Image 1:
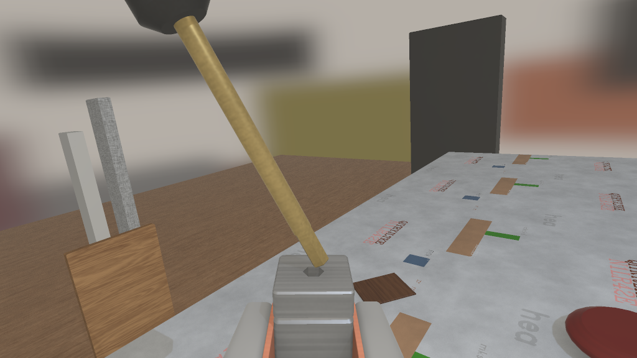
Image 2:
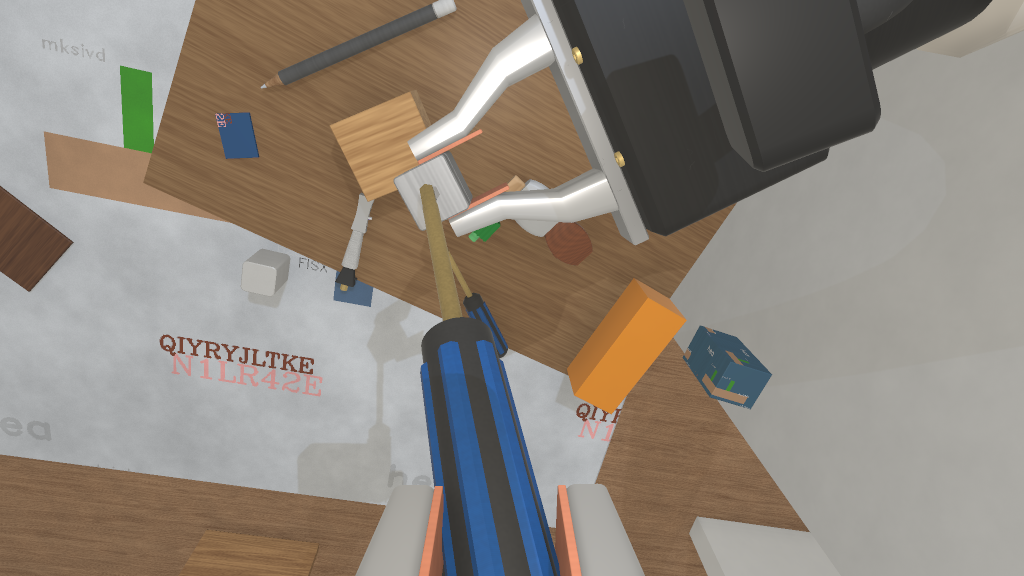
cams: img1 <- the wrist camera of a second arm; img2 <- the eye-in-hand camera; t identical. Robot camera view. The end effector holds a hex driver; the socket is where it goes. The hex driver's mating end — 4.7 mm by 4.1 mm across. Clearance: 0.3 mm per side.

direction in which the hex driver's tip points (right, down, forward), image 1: [0.45, 0.86, 0.24]

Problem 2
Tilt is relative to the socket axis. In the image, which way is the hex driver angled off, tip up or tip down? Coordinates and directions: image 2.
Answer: Tip up

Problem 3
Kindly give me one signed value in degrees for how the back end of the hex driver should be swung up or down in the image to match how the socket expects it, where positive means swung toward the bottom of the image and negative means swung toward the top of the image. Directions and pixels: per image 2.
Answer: -24°
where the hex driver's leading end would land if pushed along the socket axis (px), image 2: [427, 188]

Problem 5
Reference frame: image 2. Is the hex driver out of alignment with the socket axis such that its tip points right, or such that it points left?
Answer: left

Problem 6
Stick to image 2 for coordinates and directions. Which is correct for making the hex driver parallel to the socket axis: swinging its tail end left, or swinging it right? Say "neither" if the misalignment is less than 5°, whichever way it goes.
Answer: left

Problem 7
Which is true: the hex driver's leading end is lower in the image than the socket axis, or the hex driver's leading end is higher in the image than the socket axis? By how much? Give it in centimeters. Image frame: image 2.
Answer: higher, 0.16 cm

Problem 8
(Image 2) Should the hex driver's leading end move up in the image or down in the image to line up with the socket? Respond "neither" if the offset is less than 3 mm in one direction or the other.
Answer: neither
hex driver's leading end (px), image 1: [321, 262]
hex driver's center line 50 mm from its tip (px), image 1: [215, 77]
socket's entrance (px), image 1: [313, 271]
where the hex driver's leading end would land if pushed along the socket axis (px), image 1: [321, 270]
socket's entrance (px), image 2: [431, 193]
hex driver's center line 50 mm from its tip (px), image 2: [448, 297]

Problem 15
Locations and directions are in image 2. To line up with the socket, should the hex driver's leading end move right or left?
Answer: right

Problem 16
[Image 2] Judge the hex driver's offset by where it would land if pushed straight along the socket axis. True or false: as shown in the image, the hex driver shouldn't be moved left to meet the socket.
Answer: True
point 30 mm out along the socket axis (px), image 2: [417, 208]

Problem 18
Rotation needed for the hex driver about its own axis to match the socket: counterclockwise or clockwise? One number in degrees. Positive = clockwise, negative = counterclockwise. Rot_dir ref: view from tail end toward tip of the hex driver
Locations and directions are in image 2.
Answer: -11

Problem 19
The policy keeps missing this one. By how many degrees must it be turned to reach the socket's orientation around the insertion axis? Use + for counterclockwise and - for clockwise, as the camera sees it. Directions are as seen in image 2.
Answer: 11°
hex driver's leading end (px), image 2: [426, 189]
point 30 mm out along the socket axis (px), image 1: [313, 154]
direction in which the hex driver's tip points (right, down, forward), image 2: [-0.22, -0.66, 0.72]
